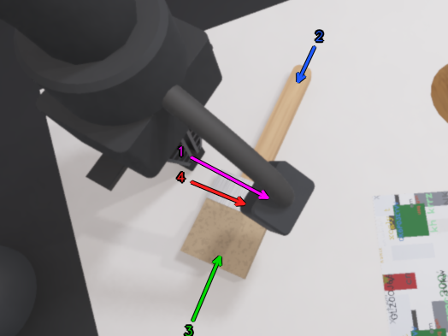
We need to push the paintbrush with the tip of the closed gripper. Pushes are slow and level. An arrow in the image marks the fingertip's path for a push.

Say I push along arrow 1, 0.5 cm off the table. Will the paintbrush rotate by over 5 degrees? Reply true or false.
true
